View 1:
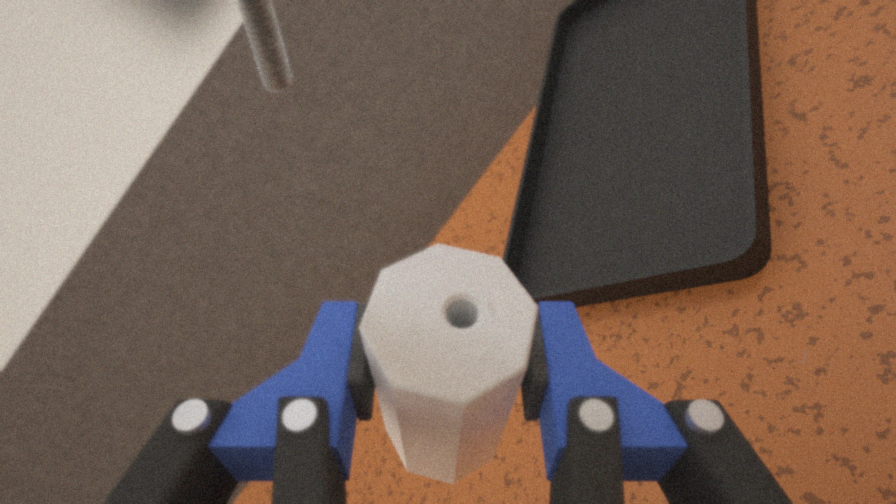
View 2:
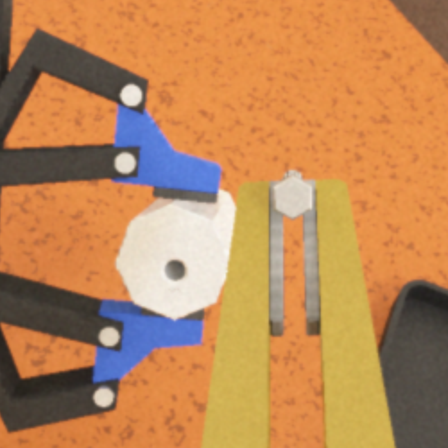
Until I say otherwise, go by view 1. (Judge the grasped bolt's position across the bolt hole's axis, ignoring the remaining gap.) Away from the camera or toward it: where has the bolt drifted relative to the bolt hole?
Away from it

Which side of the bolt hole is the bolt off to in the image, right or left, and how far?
Left, 20.7 mm

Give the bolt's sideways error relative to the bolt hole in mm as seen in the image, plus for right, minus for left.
-20.7 mm
